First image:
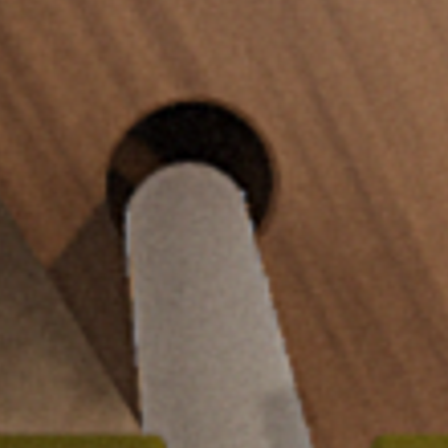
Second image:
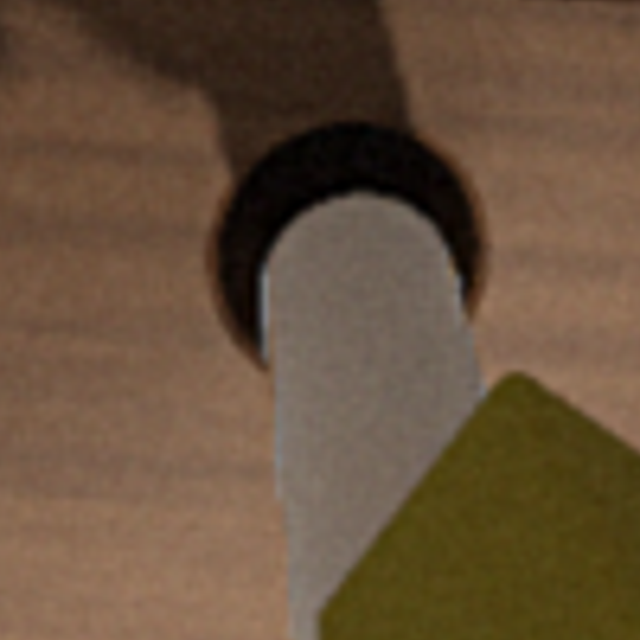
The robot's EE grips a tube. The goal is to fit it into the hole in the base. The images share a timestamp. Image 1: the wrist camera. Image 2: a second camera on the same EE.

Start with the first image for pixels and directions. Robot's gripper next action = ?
It's lined up and straight, so guide it straight in.
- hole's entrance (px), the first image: (189, 189)
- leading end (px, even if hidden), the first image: (185, 220)
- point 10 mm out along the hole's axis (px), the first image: (199, 237)
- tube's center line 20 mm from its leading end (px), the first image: (205, 333)
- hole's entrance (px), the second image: (348, 259)
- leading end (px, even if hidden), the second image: (356, 285)
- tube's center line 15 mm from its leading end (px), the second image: (379, 413)
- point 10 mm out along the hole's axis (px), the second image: (359, 336)
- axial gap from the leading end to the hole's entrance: 5.6 mm
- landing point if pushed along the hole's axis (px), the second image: (350, 243)
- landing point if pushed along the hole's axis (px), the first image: (180, 194)
